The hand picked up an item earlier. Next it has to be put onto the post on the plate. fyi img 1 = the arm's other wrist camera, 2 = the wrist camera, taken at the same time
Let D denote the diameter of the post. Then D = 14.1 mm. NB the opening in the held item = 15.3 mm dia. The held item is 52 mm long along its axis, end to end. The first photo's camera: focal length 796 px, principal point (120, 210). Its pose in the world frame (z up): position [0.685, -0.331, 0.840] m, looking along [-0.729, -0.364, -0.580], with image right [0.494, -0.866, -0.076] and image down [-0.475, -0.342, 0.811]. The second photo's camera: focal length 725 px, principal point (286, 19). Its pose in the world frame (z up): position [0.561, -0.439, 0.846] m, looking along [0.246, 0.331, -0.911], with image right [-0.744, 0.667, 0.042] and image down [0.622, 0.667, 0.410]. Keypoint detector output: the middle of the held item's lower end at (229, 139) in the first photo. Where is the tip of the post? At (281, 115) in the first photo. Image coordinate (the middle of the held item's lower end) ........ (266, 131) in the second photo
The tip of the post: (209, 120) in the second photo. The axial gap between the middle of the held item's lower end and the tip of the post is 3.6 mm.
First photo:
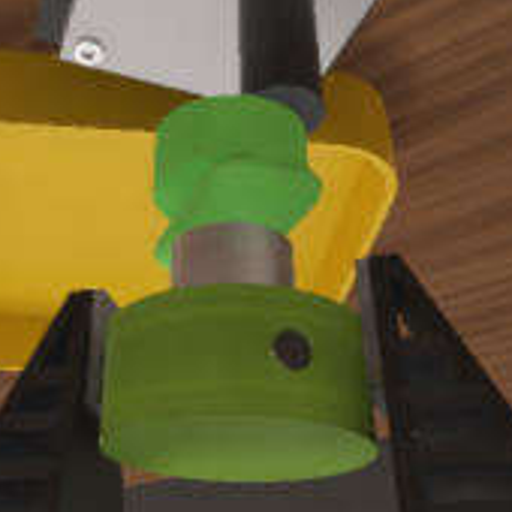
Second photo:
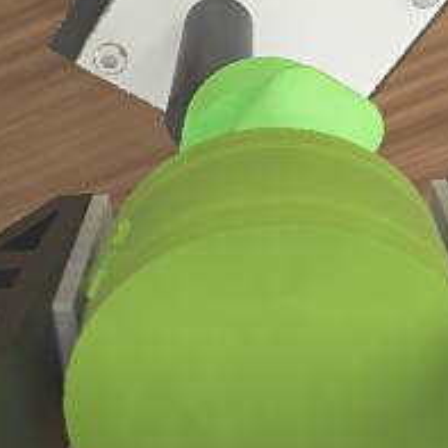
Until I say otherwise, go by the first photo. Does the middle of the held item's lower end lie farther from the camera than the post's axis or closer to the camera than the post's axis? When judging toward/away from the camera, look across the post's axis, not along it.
Farther
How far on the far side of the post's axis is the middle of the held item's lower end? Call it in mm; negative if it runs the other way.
1.6
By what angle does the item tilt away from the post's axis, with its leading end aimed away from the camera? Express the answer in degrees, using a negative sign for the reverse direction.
-5.8
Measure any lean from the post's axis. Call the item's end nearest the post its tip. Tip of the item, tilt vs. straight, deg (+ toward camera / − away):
5.8°
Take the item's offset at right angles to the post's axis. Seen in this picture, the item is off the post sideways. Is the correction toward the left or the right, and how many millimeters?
Toward the right, 8.9 mm
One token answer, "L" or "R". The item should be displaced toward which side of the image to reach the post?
R
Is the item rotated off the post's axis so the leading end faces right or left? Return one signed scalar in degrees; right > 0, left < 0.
-0.4
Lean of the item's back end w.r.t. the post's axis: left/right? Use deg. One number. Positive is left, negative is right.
-0.4
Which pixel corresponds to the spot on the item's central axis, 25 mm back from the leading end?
(232, 273)
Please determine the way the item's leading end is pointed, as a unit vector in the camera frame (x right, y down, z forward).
[0.05, -0.87, 0.50]
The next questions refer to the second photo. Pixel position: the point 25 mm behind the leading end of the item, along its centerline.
(271, 225)
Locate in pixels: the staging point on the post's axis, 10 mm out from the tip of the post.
(205, 157)
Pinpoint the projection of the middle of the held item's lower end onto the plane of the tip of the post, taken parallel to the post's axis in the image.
(265, 119)
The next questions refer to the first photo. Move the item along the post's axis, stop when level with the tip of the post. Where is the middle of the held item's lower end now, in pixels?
(229, 123)
